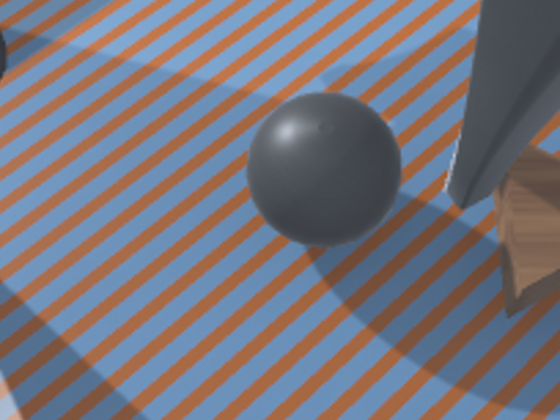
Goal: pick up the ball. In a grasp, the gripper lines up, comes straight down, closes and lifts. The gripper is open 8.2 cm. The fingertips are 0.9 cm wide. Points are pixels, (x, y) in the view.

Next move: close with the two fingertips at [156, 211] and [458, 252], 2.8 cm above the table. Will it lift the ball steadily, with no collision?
No.
